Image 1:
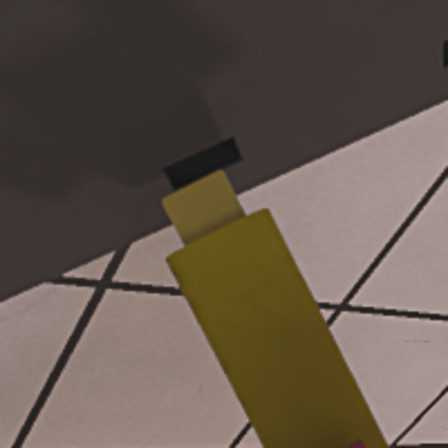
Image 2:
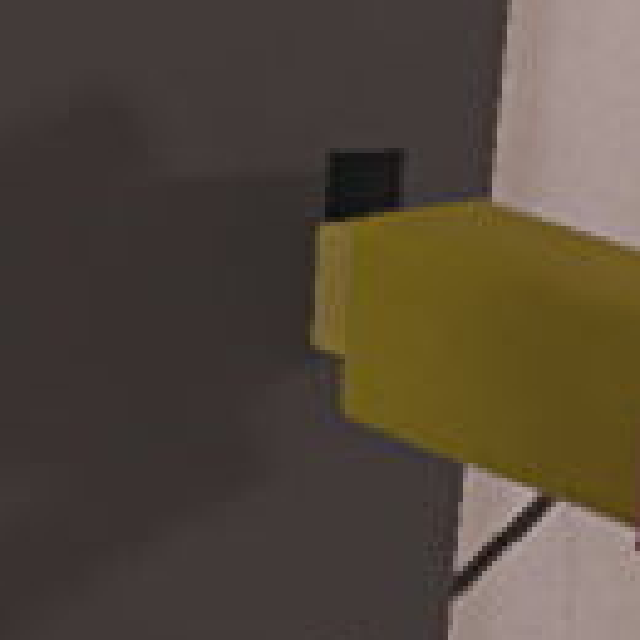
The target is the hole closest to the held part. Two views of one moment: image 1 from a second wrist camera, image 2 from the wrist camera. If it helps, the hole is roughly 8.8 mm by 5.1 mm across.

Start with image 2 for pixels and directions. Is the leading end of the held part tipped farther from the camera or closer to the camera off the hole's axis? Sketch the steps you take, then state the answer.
Leading end at [339, 279]
20 mm back along its center line: [592, 369]
If it were straight, that would be at [532, 394]
The difference has a component of 44.9 px farther from the camera
At about 13.13 px/mm, that's 44.9 / 13.13 = 3.4 mm
Its rear end leans asin(3.4 / 20) = 10° that way, so its leading end points closer to the camera
Answer: Closer
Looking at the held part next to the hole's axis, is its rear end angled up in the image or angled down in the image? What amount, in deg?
Up, 8°
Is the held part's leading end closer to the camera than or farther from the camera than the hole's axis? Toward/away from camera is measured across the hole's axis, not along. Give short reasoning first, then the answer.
Image 2: leading end at [339, 279], hole at [362, 220]
Image 1: leading end at [194, 189], hole at [203, 164]
Let g be the gap along the axis, d the offset away from image 2's camera, and s the offset downward in image 2
s ≈ 4.0 mm
In image 2 it looks 0.5 mm out along the axis: 0.6 g + 0.8 d - 0.02 s = 0.5
In image 1 it looks 1.9 mm out along the axis: 0.86 g + 0.44 d - 0.24 s = 1.9
Solving: g = 4.8 mm, d = -2.9 mm
Answer: Closer
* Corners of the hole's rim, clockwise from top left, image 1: [163, 169], [232, 138], [242, 160], [175, 190]
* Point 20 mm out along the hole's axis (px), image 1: [271, 313]
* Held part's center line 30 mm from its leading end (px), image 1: [316, 428]
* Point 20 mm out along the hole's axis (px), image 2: [550, 325]
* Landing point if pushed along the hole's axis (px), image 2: [297, 254]
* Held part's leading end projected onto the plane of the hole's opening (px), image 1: [177, 152]
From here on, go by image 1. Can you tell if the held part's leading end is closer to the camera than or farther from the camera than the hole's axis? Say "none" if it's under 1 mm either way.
Closer
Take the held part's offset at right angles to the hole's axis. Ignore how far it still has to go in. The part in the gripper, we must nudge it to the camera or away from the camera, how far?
Away from the camera, 4.4 mm.
